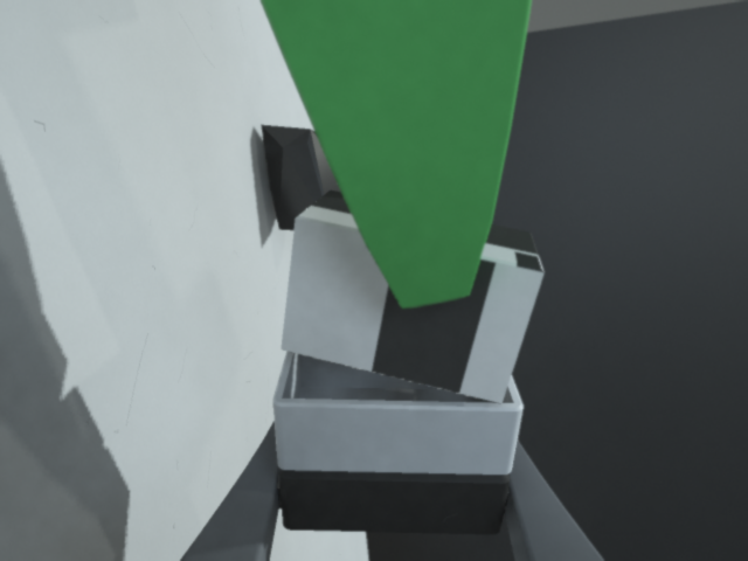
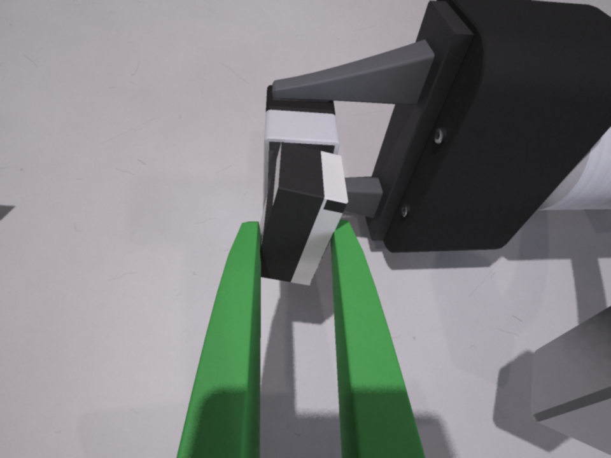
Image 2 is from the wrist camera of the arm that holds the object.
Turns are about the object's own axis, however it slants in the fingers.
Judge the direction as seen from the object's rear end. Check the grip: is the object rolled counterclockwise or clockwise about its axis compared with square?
Clockwise

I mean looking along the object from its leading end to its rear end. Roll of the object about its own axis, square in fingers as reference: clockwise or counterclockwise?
Counterclockwise

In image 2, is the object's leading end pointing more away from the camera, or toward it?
Away

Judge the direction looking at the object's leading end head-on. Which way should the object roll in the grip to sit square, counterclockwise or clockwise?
Clockwise
